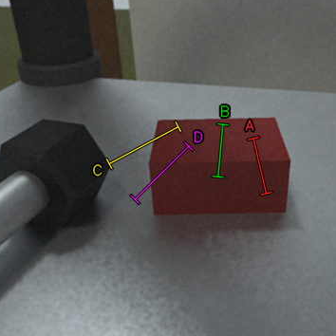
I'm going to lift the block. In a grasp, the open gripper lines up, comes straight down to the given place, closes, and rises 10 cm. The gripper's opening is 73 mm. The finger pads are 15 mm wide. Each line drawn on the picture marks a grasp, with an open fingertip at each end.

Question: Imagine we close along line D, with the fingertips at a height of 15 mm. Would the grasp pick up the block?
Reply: No
